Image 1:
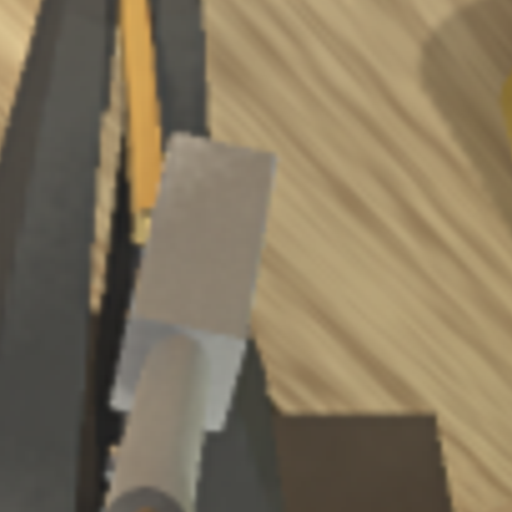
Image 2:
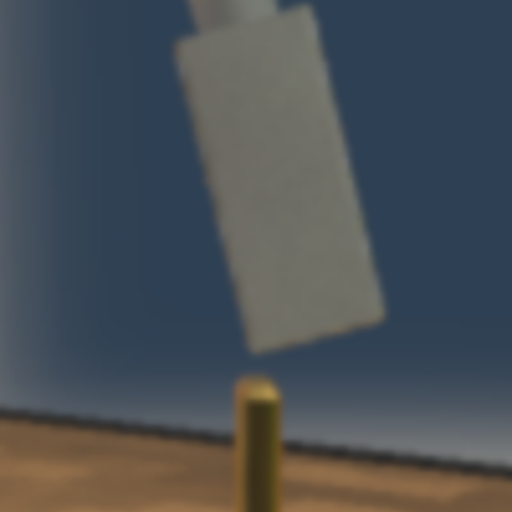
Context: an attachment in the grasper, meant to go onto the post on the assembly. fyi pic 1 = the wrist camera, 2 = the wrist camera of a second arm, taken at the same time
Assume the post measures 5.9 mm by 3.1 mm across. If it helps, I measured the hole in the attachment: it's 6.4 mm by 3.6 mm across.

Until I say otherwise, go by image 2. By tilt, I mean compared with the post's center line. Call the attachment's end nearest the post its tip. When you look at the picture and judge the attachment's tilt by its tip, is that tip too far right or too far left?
The tip is too far right.

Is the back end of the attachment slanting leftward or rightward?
It slants leftward.

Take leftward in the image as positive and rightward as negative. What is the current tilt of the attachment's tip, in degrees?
-15°

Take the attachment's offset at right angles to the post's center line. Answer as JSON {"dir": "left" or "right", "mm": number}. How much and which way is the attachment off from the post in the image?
{"dir": "right", "mm": 4.3}

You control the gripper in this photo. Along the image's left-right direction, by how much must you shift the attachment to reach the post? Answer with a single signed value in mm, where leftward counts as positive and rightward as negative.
+4.3 mm

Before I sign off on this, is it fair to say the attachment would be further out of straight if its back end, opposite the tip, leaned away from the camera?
Yes

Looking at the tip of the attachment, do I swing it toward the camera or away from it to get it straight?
Away

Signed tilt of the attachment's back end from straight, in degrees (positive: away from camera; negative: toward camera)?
+5°

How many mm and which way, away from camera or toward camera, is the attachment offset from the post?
9.9 mm away from the camera.

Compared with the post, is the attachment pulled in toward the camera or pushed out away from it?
Pushed out
